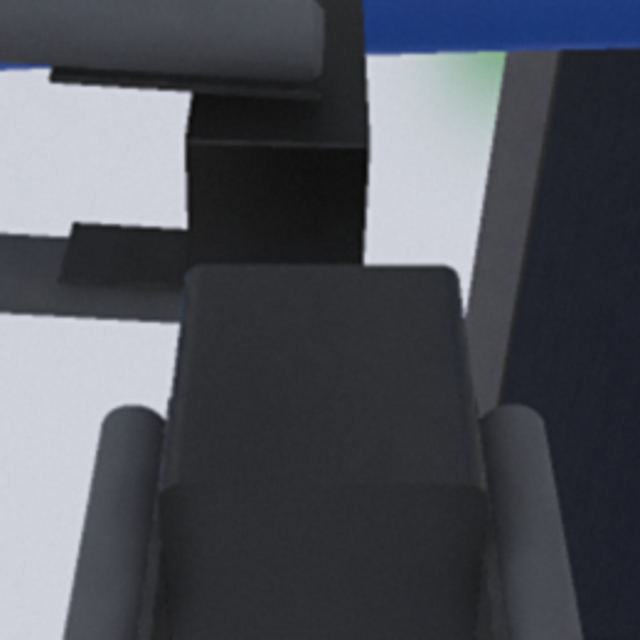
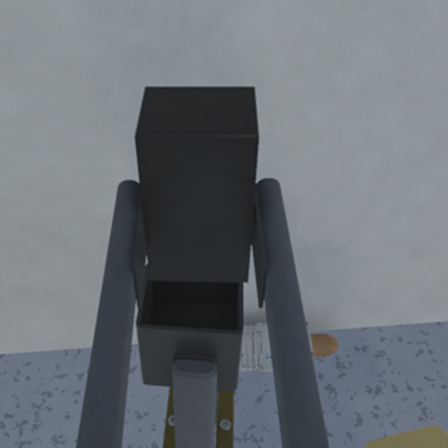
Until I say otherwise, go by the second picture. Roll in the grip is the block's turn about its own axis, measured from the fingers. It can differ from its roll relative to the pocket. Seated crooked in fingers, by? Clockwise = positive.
+2°

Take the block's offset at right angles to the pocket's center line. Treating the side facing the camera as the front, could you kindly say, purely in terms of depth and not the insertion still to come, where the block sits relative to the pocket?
In front of it

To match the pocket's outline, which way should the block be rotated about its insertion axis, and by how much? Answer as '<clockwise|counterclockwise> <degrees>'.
clockwise 2

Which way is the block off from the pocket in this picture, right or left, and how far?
Right, 2 mm

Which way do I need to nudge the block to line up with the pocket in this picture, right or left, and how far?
Left, 2 mm
